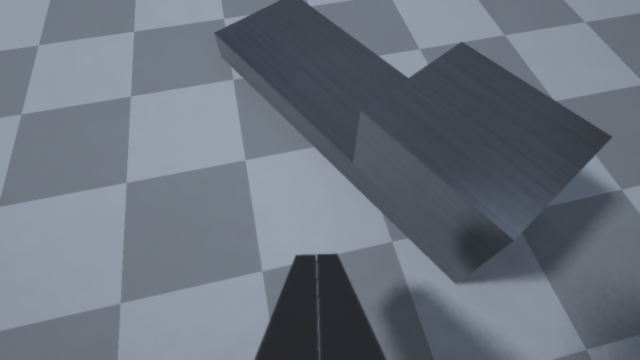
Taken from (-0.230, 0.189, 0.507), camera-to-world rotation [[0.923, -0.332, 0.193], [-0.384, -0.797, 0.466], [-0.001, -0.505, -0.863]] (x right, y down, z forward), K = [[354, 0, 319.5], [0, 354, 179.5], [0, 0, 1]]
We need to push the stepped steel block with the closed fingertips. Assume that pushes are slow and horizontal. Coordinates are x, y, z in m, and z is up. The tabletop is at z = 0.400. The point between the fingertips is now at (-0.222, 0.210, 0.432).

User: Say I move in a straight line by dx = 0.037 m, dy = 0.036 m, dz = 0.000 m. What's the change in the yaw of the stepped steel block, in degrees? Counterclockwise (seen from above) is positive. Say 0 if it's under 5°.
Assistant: 0
